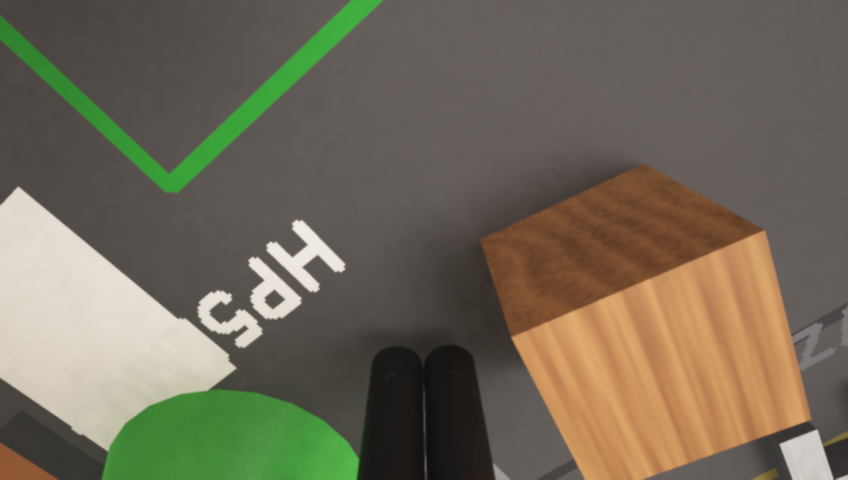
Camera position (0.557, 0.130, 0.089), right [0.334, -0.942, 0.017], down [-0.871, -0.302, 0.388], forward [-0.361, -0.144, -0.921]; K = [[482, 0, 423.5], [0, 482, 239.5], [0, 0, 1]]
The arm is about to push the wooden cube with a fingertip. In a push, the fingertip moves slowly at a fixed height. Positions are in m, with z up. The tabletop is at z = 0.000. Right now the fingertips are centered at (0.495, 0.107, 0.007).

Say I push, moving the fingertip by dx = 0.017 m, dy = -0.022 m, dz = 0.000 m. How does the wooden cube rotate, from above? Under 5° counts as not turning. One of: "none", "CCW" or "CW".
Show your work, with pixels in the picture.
The push goes from (423, 377) to (552, 342).
In the picture, it goes mostly right.
The center of mass is at (621, 316). Projected to the push's height, it's at (601, 289).
The push's line passes below the center of mass.
Pushing right, below the center of mass, turns it counterclockwise.
Answer: CCW
